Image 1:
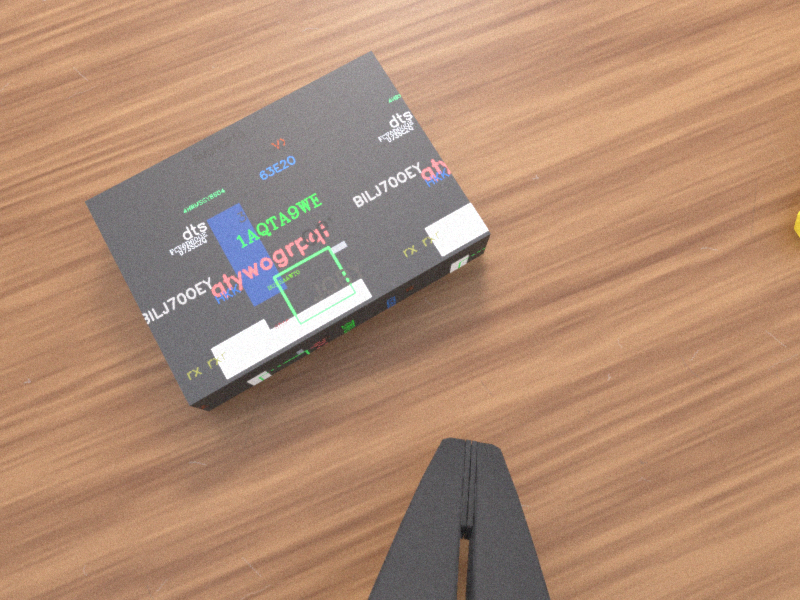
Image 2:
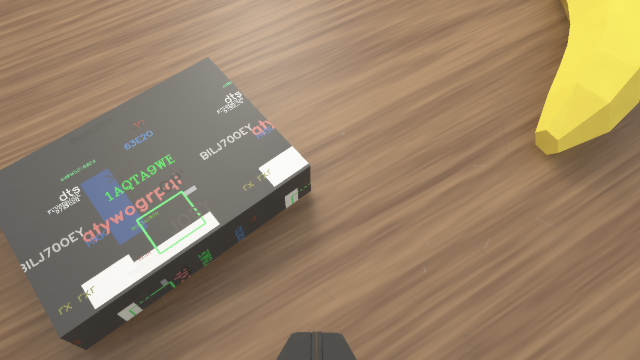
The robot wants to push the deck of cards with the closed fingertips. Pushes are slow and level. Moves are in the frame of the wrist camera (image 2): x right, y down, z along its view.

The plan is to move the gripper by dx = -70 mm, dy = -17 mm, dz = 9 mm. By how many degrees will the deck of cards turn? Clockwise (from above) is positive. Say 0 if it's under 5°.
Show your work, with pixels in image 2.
The push goes from [316, 337] to [101, 277].
In image 2, it goes mostly left.
The center of mass is at [153, 187]. Projected to the push's height, it's at [150, 181].
The push's line passes below the center of mass.
Pushing left, below the center of mass, turns it clockwise.
Answer: 17

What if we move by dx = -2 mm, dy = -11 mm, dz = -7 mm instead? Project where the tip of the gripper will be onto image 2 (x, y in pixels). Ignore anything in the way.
[310, 308]
